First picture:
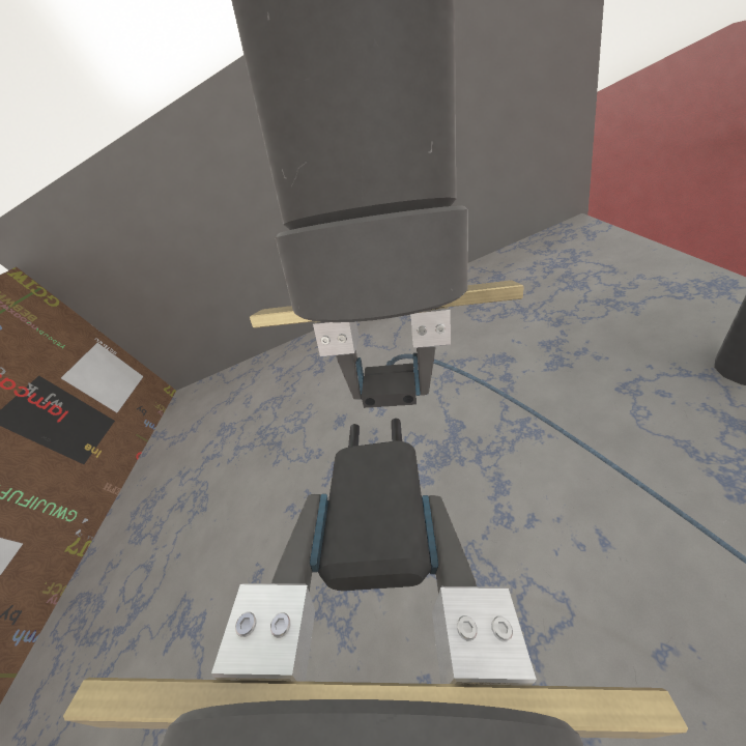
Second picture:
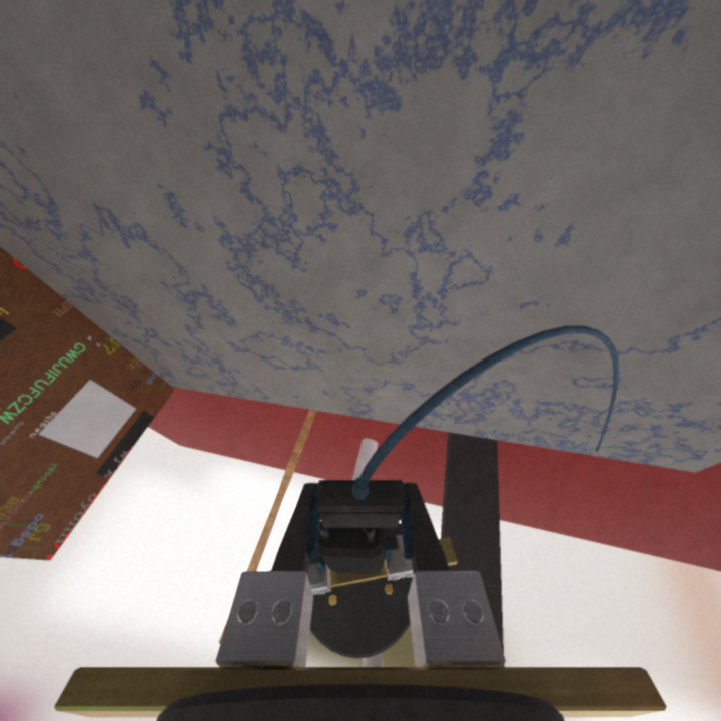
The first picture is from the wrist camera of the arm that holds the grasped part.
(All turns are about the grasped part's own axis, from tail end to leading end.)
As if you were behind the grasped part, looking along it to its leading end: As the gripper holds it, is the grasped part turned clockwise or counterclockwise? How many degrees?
counterclockwise, 12°
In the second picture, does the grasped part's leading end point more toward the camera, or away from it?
toward
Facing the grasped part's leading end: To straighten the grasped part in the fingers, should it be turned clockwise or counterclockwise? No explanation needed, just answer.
counterclockwise
